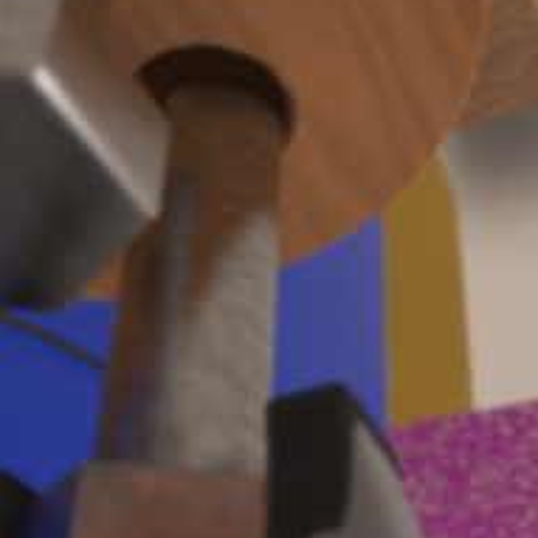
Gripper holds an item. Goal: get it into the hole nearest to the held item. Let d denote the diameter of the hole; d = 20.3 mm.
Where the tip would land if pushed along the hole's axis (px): (214, 129)
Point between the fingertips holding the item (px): (164, 469)
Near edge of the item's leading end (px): (219, 85)
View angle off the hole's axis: 43 deg
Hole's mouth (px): (204, 115)
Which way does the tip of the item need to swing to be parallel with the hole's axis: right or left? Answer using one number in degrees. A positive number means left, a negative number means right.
0
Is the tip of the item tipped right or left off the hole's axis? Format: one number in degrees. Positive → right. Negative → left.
0
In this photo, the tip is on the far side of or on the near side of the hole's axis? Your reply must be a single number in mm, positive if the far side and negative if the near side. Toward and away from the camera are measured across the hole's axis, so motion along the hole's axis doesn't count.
2.1
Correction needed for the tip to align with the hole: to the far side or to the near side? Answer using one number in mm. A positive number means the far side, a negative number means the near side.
-2.1
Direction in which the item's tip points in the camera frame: [0.07, -0.86, 0.51]
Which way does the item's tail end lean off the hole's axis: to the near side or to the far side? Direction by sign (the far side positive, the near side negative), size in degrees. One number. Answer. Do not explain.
0
